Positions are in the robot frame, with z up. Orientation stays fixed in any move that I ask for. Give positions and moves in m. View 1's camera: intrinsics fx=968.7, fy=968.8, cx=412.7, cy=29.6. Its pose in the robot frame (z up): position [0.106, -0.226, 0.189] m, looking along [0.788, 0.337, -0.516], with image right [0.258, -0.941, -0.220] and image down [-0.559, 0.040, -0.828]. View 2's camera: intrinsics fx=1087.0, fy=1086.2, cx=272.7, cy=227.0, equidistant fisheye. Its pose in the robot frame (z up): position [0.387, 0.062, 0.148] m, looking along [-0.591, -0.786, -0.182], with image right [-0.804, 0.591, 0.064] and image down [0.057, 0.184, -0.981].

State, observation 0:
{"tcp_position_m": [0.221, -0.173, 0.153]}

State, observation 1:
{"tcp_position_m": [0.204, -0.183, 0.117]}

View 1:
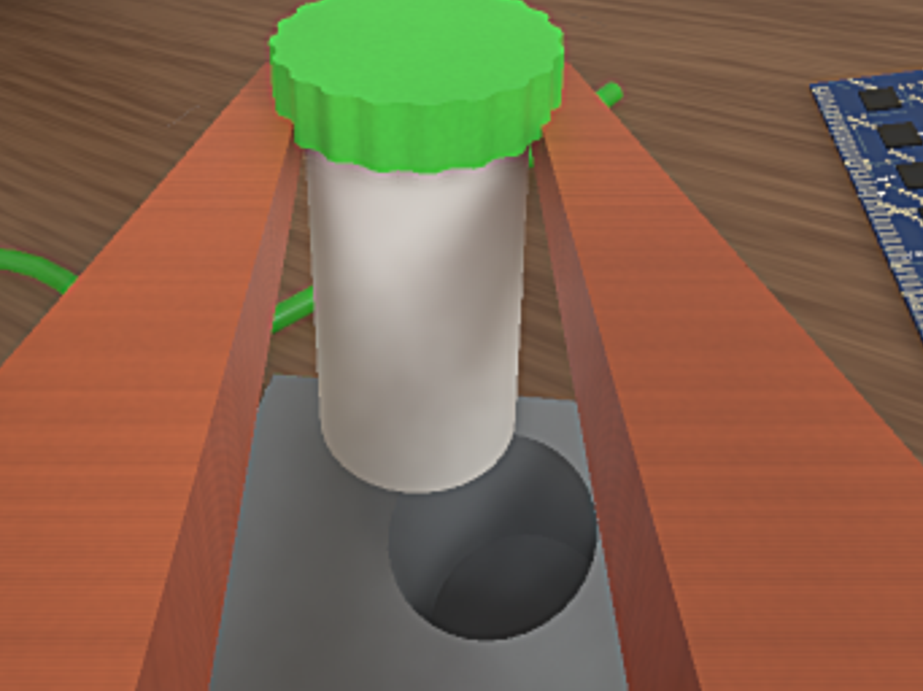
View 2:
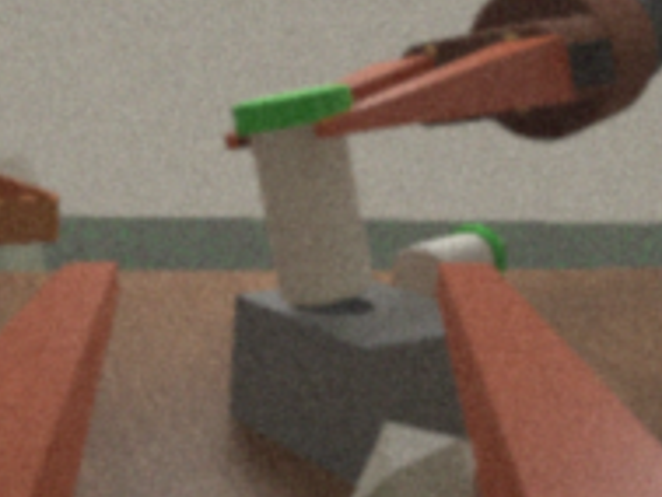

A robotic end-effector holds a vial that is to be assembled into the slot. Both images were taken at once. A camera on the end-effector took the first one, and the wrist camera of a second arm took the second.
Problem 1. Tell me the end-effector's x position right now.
0.204
